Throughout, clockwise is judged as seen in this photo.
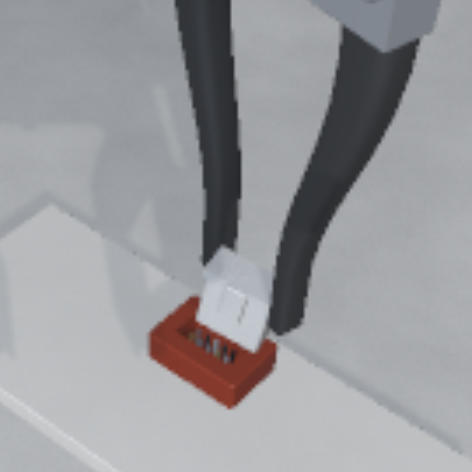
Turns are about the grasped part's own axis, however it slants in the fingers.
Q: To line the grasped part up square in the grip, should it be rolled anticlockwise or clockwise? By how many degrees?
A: Clockwise, 24°
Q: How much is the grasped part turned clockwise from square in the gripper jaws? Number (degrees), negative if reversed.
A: -24
